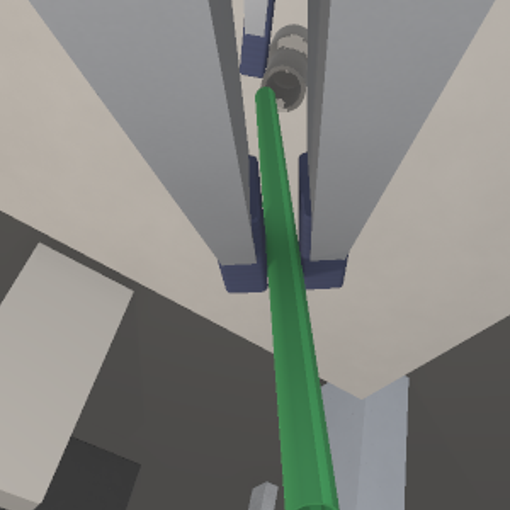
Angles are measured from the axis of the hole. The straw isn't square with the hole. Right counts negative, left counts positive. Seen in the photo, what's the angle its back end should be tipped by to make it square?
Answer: 7°

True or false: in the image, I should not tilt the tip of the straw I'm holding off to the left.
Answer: True

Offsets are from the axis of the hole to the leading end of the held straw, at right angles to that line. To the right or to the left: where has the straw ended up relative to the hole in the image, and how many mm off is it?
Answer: To the left, 5.7 mm

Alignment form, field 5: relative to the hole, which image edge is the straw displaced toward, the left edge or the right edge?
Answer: Left edge

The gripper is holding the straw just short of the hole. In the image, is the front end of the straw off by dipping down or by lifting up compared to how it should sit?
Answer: up

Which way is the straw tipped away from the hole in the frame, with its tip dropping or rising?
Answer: rising
